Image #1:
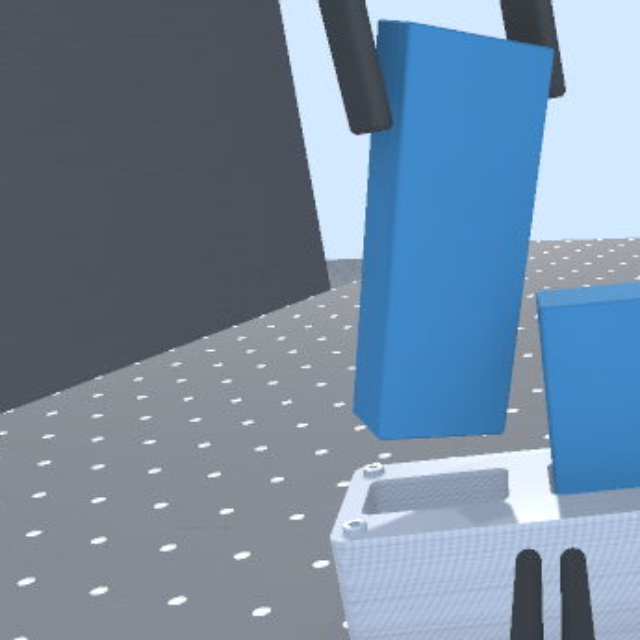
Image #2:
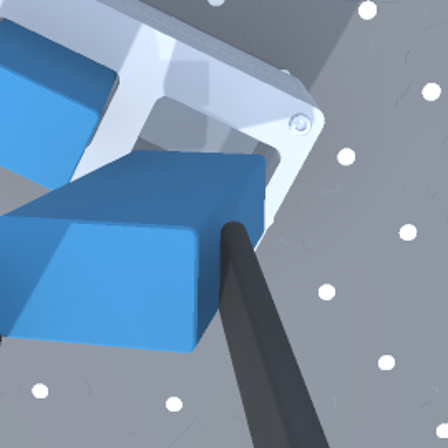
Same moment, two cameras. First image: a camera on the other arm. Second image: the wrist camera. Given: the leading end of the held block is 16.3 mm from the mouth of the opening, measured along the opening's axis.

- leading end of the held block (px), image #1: (429, 423)
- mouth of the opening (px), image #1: (437, 490)
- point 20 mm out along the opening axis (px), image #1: (425, 413)
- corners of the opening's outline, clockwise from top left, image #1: (371, 480), (508, 467), (509, 500), (359, 515)
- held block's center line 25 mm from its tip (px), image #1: (438, 323)
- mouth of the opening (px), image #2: (202, 161)
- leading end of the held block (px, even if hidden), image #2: (196, 192)
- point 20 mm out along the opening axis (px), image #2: (204, 182)
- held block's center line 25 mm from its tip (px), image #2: (175, 211)
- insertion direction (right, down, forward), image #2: [0.05, -0.26, 0.96]
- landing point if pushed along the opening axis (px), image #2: (196, 174)
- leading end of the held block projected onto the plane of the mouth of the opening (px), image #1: (438, 484)

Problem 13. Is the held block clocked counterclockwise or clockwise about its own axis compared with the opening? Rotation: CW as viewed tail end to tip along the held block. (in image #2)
counterclockwise

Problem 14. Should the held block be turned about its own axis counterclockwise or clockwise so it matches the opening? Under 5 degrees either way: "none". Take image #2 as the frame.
clockwise

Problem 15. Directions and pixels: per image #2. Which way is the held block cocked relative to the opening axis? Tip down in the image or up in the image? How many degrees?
6 degrees down

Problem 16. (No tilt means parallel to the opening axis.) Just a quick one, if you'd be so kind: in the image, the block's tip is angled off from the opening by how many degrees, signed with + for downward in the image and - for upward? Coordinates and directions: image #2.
+6°

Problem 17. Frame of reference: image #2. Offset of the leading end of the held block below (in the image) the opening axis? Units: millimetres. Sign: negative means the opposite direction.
3.6

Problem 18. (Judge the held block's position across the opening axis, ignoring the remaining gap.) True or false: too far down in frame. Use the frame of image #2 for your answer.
True

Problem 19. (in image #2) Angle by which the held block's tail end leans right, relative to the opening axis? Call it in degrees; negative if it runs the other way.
-11

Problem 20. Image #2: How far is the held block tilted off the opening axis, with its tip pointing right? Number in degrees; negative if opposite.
11

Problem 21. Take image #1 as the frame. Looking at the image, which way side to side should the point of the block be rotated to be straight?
Right

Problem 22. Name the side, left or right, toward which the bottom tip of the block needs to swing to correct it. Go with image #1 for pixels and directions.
right
